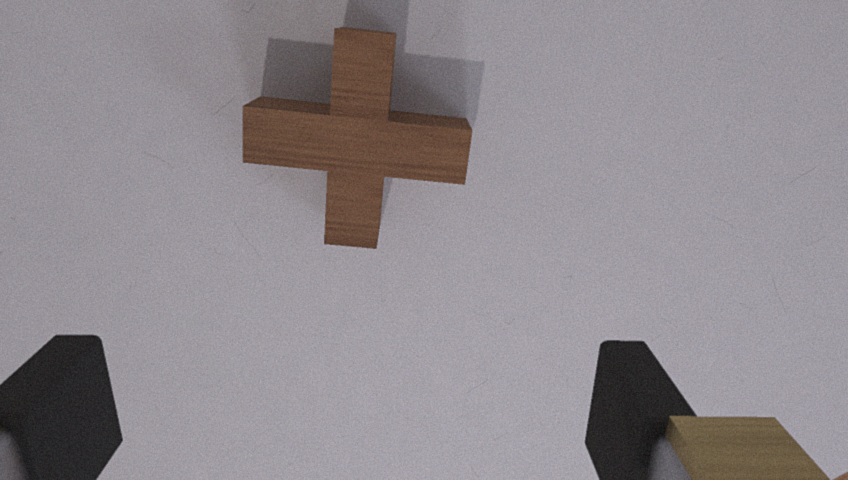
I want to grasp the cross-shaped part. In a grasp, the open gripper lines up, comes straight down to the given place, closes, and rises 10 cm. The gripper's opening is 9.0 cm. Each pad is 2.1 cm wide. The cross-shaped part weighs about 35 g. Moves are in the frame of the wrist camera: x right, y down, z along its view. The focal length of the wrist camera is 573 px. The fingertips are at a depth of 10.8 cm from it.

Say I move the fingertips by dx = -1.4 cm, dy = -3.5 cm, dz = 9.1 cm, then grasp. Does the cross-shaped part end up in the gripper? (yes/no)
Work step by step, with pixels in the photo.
Open fingertips: [215, 220] and [474, 224]
Their height above the table: 2.6 cm
Way in: clear.
Between the pads: nothing. They close 0.3 cm short of it.
Answer: no

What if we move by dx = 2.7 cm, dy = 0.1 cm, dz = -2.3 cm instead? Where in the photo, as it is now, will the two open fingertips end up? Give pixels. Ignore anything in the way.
[210, 435] and [811, 438]

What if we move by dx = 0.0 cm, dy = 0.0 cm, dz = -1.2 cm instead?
[76, 408] and [610, 412]

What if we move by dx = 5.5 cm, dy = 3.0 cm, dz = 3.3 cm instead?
[412, 478] and [773, 479]
